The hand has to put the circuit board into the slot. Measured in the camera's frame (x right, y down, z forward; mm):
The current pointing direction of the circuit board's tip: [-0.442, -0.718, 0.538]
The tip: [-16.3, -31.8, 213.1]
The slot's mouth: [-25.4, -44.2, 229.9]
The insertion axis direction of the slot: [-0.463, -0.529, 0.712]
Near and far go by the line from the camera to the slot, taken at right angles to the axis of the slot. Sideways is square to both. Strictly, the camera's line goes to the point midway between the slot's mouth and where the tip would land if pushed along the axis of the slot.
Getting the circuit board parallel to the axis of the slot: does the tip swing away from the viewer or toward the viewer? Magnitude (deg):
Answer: Away, 11.9°
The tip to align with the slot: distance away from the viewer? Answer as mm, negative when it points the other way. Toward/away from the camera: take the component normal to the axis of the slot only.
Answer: 1
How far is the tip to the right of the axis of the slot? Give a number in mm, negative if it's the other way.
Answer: -1
